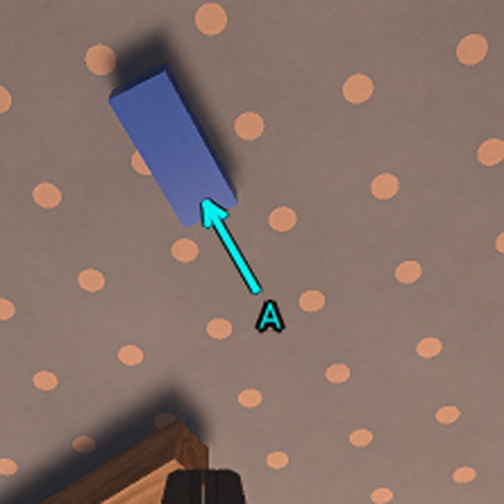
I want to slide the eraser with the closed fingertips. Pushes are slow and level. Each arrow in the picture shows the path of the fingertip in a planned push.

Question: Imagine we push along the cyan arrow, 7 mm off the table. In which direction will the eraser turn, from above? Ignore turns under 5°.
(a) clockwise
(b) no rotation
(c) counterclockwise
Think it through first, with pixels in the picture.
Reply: The push goes from (256, 290) to (206, 204).
In the picture, it goes mostly up.
The center of mass is at (175, 147).
The push's line passes through the center of mass.
Pushing up, through the center of mass, slides it with almost no turn.
Answer: b
